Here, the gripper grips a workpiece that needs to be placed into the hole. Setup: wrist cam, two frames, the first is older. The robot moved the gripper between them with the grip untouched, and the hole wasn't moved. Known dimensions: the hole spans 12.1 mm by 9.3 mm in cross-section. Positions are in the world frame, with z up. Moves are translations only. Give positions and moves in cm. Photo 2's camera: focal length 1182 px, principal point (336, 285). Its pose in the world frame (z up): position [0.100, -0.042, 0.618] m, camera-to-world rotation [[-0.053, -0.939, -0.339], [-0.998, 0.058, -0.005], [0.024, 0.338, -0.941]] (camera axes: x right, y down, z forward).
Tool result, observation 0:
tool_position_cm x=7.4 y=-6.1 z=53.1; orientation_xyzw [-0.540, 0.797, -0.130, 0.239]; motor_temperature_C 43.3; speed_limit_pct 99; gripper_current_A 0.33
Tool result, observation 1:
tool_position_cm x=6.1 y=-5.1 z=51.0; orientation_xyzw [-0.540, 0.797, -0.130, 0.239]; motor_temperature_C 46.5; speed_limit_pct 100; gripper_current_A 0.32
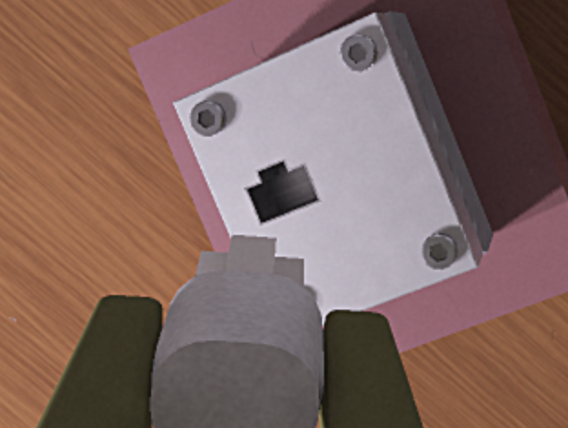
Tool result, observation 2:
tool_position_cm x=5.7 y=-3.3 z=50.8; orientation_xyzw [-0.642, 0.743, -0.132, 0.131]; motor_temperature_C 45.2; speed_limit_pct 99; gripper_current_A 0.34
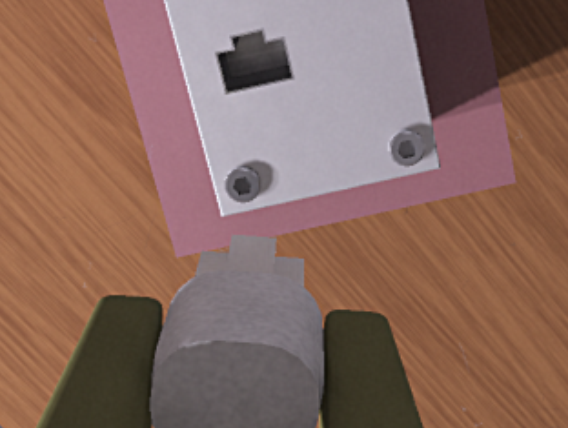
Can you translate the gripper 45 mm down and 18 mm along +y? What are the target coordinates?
x=5.7 y=-1.5 z=46.3
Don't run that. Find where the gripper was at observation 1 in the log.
x=6.1 y=-5.1 z=51.0
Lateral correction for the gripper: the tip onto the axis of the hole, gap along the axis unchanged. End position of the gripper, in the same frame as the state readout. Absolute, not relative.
x=6.8 y=-3.1 z=50.8
